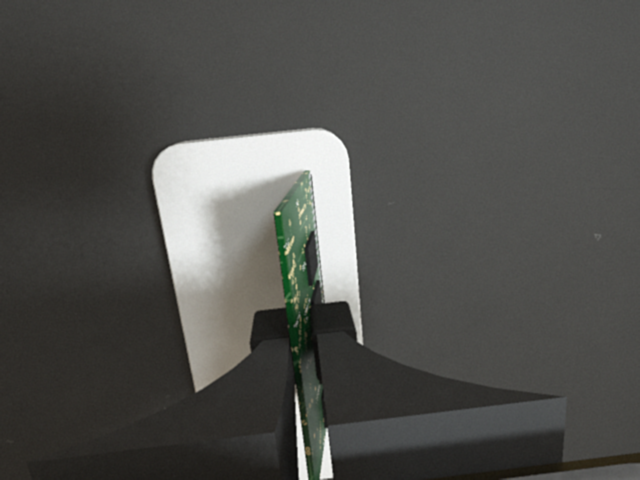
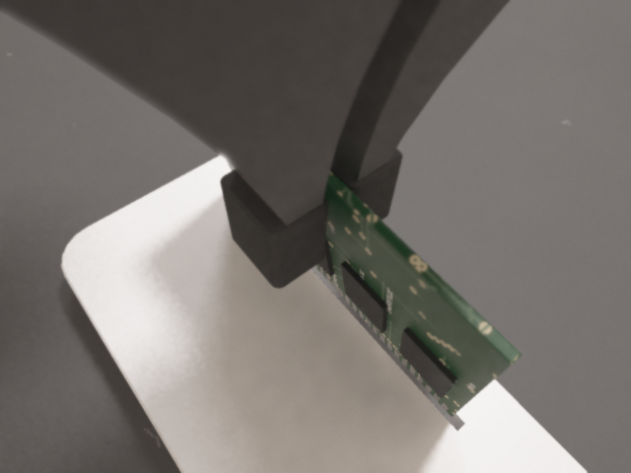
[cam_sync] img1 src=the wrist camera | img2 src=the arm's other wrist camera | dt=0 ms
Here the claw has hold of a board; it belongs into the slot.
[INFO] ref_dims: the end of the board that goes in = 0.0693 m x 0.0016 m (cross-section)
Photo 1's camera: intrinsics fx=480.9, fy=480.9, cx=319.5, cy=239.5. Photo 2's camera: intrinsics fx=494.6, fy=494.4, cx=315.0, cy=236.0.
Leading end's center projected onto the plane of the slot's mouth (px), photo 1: x=319, y=283
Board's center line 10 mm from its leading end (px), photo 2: x=325, y=258
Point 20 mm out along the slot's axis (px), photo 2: x=342, y=237
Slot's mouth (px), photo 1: x=320, y=289
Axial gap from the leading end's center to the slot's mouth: 2.5 mm
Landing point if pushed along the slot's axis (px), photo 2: x=329, y=283

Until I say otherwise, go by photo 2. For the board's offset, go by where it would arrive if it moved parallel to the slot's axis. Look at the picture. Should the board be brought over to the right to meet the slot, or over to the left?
right
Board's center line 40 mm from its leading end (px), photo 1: x=299, y=361

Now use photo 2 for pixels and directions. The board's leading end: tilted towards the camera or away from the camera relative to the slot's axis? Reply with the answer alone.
Away

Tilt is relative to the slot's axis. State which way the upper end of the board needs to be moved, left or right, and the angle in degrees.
Right, 6 degrees

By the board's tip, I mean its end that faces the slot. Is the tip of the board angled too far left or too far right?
Too far right
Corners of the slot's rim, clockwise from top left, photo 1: x=304, y=177, x=312, y=177, x=333, y=385, x=326, y=386
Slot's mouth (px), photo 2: x=336, y=289

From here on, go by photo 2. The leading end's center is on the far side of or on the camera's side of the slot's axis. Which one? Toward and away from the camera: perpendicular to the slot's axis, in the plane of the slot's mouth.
Far side
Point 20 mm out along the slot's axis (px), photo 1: x=324, y=319
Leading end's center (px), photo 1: x=319, y=286
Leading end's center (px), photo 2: x=330, y=277

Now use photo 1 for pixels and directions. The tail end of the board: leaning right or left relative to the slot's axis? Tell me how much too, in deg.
Left, 10°

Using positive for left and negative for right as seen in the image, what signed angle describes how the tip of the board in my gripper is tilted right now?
-10°
